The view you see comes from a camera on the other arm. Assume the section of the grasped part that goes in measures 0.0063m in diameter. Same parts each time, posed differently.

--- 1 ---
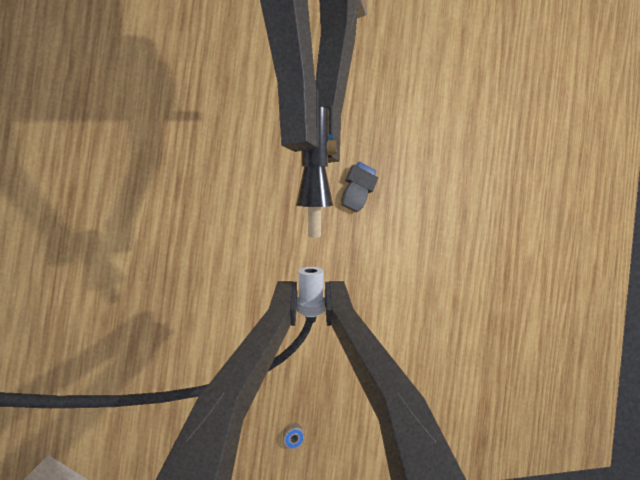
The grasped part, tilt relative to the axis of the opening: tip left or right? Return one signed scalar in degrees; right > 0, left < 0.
0.0
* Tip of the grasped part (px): (314, 236)
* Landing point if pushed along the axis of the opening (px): (314, 277)

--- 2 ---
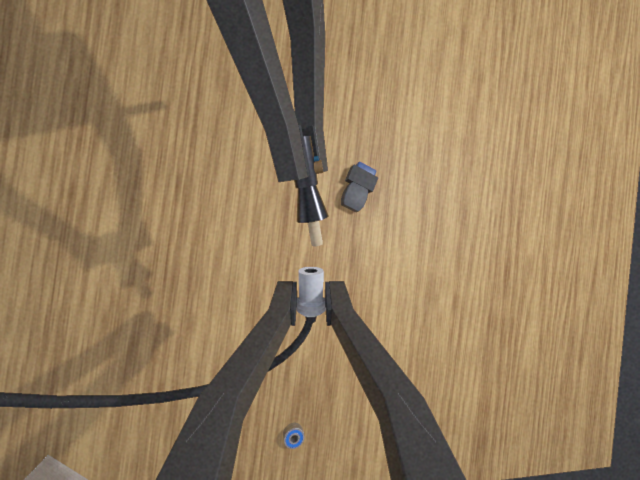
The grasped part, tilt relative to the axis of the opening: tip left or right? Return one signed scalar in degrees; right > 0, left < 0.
9.9
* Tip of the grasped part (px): (317, 244)
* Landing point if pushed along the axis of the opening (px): (317, 266)

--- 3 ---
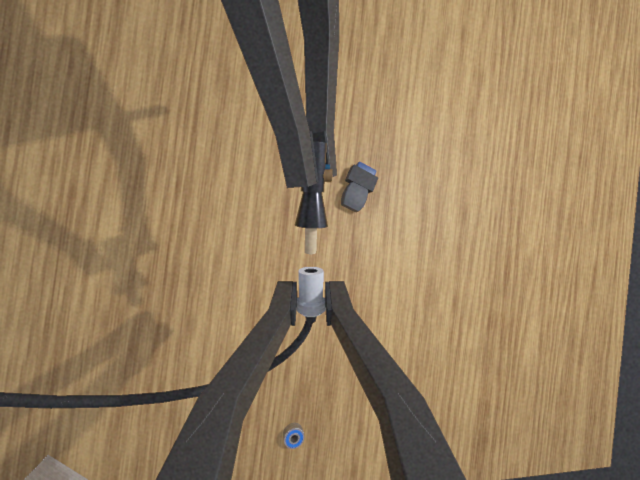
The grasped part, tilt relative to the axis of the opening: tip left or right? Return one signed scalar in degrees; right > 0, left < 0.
-2.0
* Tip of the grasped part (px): (310, 252)
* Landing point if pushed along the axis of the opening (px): (310, 269)

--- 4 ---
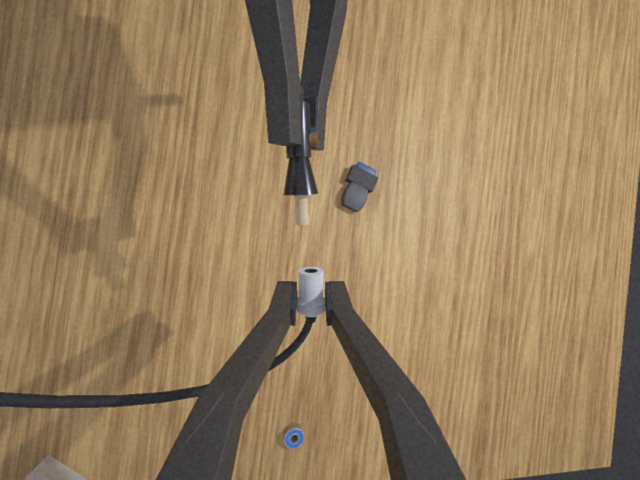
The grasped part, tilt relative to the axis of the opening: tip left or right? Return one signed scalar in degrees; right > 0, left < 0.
2.4
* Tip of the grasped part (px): (302, 224)
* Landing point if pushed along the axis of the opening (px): (302, 272)

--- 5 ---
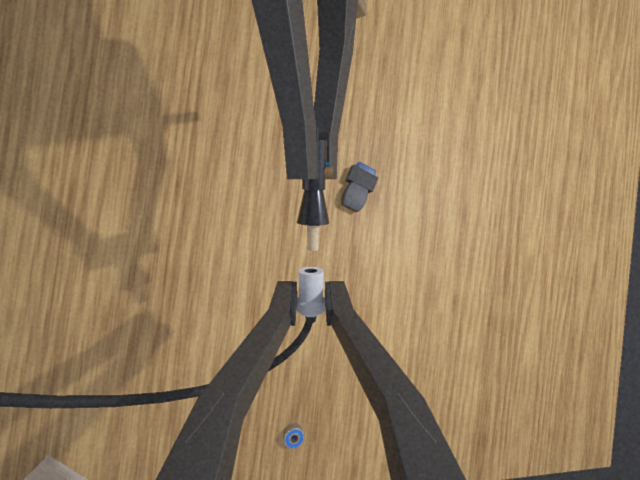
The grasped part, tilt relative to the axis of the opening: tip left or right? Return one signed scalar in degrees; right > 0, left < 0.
-0.9
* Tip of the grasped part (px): (312, 249)
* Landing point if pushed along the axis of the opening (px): (312, 268)

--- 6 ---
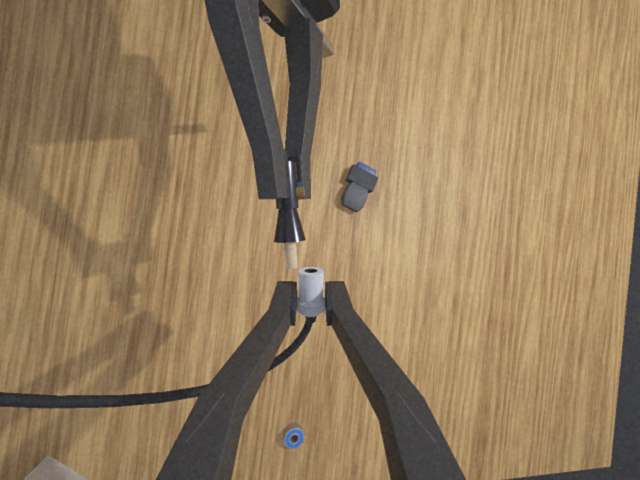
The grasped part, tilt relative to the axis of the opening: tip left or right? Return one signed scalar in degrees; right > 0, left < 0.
3.2
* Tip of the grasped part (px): (291, 267)
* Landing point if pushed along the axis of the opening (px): (291, 269)

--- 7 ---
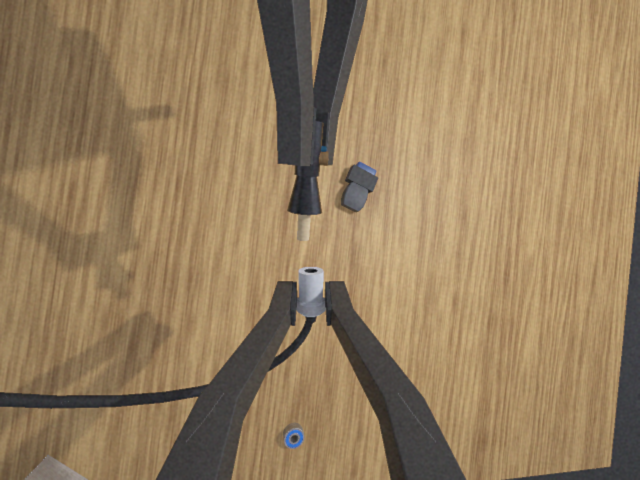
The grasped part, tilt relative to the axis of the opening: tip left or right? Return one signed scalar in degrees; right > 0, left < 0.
-3.8
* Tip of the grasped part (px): (302, 239)
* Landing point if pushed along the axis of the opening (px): (303, 271)

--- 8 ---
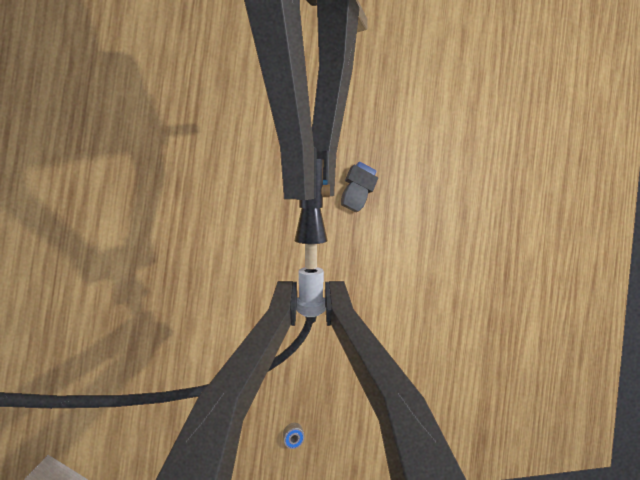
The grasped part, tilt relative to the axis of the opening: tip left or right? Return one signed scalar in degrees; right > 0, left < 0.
0.0
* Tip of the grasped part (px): (310, 267)
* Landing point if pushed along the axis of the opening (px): (310, 270)
